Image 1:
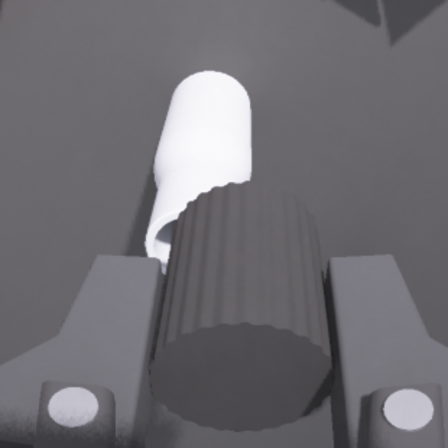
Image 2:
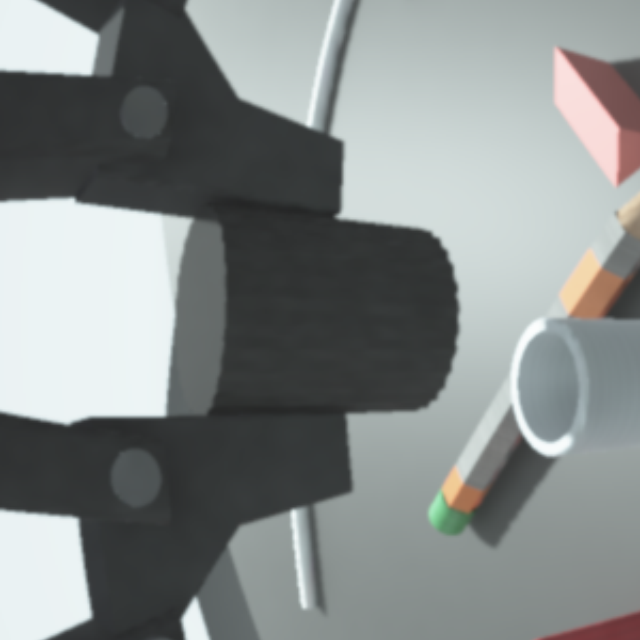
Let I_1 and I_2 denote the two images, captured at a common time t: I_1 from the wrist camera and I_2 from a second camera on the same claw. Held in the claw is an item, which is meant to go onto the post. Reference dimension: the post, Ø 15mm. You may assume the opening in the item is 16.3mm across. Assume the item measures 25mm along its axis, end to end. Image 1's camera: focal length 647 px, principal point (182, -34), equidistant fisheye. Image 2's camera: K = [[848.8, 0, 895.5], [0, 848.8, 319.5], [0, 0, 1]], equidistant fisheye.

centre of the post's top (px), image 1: (191, 248)
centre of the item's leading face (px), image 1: (245, 239)
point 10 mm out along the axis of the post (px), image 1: (186, 286)
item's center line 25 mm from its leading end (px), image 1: (241, 380)
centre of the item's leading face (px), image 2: (413, 319)
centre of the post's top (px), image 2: (546, 386)
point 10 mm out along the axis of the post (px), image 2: (466, 389)
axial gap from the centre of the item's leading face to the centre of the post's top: 11.2 mm
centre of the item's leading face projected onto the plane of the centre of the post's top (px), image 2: (496, 321)
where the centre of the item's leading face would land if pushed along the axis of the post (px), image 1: (245, 198)
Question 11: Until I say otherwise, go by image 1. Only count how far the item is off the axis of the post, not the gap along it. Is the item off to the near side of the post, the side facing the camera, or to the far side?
near
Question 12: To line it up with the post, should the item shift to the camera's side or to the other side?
the other side
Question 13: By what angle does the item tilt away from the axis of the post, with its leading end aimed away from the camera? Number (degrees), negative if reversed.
-4.5
